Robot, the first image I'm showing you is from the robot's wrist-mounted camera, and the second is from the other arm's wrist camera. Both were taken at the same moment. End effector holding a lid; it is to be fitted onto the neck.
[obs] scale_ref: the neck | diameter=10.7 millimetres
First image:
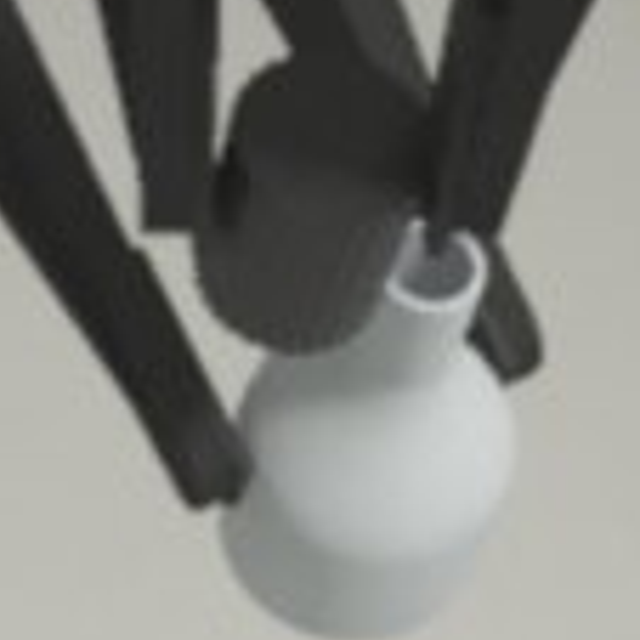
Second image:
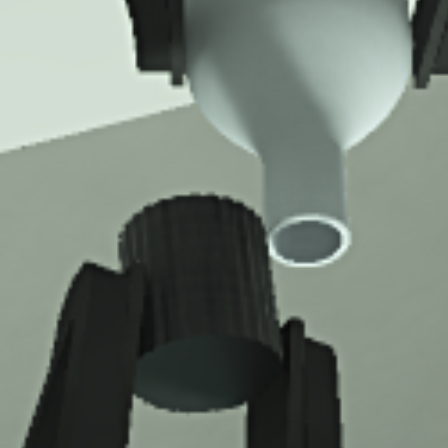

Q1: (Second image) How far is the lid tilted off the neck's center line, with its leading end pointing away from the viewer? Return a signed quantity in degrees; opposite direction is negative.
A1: -2

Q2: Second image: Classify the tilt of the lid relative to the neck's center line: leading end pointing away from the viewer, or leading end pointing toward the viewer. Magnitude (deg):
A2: 2° toward

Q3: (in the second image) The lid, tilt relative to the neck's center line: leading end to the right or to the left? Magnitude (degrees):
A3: 5° left

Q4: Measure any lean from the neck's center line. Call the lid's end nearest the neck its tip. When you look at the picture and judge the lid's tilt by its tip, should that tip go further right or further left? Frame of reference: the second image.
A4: The tip should go further right.

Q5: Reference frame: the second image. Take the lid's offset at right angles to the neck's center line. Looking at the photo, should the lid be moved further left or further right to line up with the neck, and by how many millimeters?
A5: Further right, 14 mm

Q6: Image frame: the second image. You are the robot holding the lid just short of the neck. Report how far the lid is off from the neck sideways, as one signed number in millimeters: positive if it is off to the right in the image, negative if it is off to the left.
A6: -14 mm

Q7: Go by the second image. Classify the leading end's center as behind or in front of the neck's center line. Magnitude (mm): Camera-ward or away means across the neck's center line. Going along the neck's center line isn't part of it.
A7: 4 mm in front

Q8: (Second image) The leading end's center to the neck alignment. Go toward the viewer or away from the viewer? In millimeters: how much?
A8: 4 mm away
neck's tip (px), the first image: (430, 264)
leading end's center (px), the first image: (286, 275)
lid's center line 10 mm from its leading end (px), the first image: (310, 205)
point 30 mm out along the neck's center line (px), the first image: (502, 35)
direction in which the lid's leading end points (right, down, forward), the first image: [-0.15, 0.39, 0.91]
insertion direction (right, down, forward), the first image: [-0.06, 0.38, 0.92]
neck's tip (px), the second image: (307, 242)
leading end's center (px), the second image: (192, 240)
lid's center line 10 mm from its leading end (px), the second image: (199, 308)
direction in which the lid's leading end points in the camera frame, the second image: [-0.09, -0.88, 0.47]
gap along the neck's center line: 2 mm
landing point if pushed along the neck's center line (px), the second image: (192, 225)
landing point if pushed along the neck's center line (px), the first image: (283, 290)

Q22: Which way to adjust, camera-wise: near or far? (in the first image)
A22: Far.

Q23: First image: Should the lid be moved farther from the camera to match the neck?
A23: Yes
